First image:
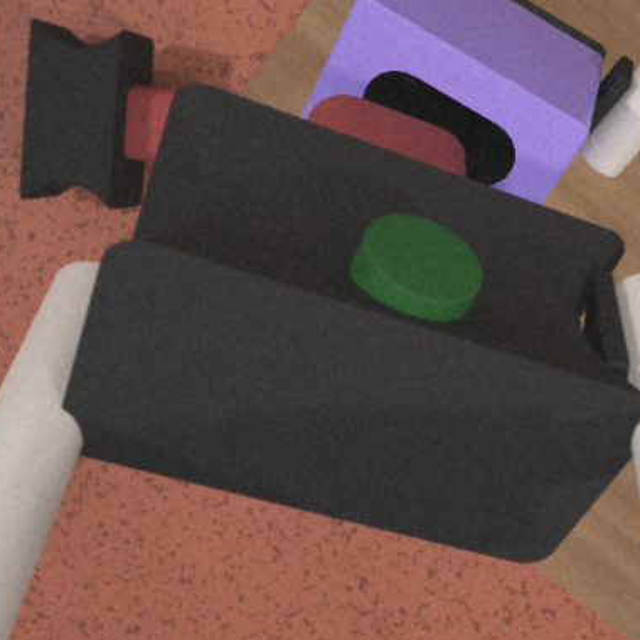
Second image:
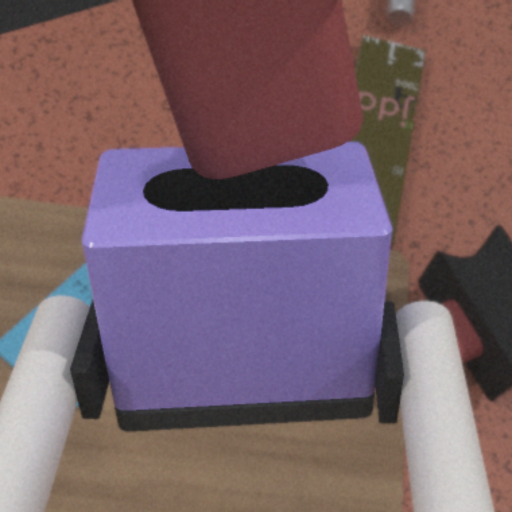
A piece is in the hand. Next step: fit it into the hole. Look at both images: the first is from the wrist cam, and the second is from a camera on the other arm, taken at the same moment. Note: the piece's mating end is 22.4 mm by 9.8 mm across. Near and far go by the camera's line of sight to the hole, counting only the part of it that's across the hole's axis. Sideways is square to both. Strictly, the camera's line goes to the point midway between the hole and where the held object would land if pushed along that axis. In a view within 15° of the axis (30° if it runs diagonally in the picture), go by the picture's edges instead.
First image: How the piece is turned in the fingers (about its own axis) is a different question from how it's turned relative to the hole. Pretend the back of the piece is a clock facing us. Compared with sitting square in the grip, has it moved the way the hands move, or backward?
It has moved the way the hands move, 22°.
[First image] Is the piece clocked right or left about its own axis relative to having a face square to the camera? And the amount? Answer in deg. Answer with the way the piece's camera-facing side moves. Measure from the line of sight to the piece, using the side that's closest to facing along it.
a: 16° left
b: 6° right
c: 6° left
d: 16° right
d
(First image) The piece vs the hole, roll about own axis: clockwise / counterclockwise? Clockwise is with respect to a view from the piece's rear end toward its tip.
Counterclockwise
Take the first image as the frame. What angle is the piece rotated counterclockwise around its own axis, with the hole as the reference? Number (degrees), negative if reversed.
4
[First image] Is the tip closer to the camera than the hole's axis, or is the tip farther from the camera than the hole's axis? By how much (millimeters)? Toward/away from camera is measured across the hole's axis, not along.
Farther, 3.2 mm
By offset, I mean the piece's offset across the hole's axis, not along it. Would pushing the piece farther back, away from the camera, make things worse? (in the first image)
Yes
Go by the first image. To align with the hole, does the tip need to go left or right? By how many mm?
Right, 5.4 mm
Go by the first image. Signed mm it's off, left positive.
5.4 mm
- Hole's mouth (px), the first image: (438, 130)
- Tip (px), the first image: (387, 140)
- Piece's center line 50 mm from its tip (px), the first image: (361, 414)
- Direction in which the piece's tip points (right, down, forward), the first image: [-0.03, -0.63, 0.78]
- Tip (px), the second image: (277, 145)
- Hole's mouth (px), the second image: (236, 187)
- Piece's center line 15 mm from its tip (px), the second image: (246, 29)
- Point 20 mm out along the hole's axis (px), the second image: (229, 25)
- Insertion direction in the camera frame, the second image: [-0.01, 0.77, 0.64]
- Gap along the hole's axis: 3.9 mm
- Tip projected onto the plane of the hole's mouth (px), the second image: (277, 173)
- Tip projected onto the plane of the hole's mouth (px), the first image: (395, 128)
